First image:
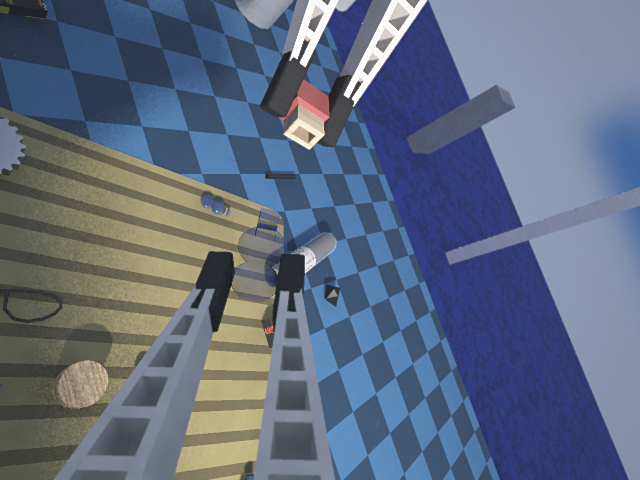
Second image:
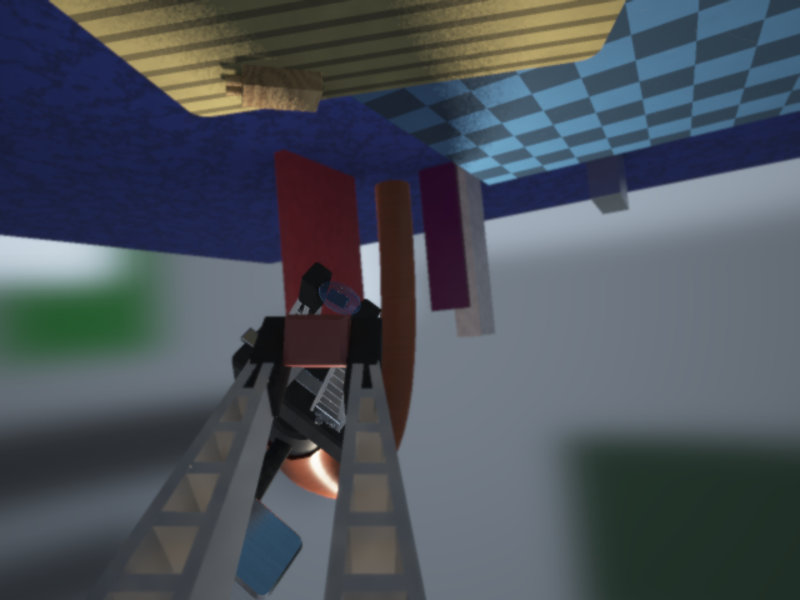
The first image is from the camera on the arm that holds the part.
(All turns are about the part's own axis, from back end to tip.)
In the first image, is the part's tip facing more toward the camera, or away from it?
away

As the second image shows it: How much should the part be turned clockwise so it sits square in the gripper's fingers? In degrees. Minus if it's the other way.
7
